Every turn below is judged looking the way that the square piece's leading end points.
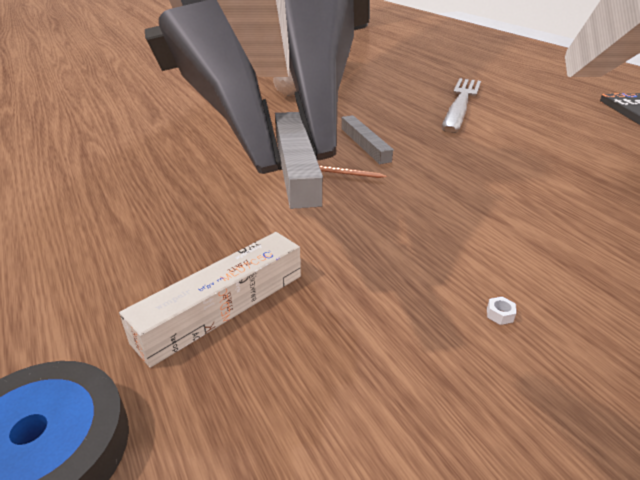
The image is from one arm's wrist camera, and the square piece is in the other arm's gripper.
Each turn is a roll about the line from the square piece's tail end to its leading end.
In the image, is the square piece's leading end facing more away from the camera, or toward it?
toward
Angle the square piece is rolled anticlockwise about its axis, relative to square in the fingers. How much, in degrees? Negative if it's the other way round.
11.0
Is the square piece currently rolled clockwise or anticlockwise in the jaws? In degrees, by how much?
11.0° anticlockwise
